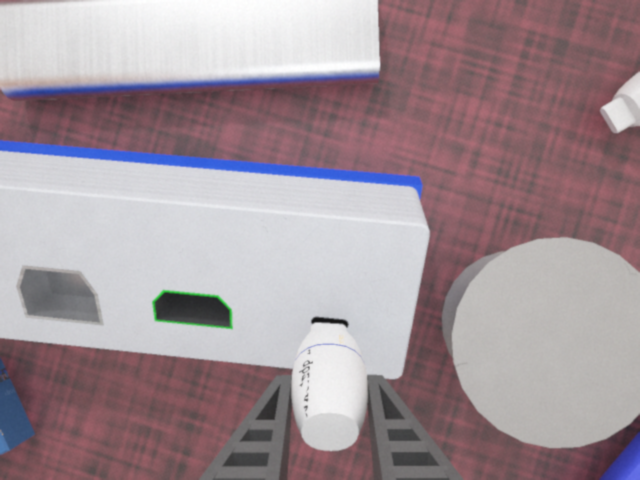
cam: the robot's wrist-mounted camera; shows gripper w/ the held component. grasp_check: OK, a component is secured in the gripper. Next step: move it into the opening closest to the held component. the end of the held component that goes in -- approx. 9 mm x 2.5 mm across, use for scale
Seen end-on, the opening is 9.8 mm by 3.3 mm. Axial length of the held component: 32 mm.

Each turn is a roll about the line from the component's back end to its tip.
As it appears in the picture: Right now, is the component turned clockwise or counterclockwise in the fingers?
clockwise
